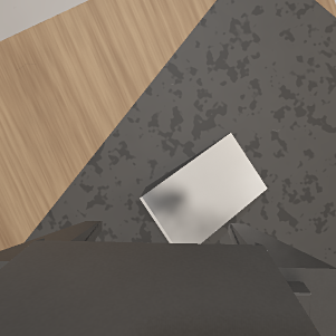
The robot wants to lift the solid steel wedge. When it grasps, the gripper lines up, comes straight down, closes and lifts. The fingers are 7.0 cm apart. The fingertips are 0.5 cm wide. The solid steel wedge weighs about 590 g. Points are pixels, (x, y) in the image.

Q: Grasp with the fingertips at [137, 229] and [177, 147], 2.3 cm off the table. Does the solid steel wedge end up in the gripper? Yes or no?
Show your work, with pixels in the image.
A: Way in: clear.
The fingers overlap it by 0.6 cm from their tips.
They meet a corner or a slope.
That's too steep for friction to hold.
Answer: No
